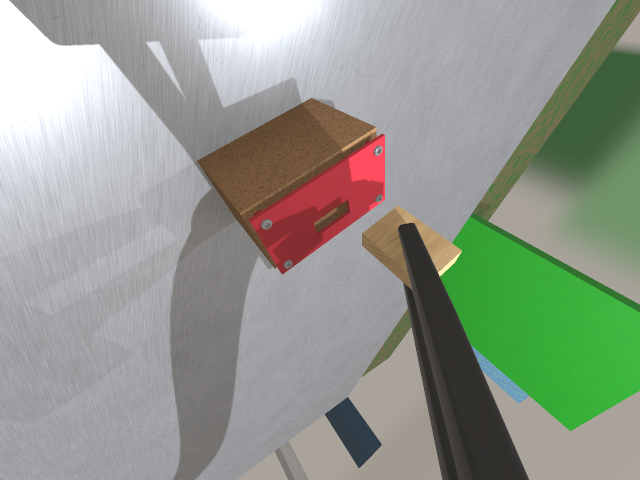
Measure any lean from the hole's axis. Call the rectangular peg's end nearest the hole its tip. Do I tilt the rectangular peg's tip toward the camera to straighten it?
No.

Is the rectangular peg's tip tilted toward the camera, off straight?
Yes.

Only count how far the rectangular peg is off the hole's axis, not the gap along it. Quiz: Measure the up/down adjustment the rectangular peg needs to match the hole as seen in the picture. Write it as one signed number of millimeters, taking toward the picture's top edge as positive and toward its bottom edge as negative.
-11 mm
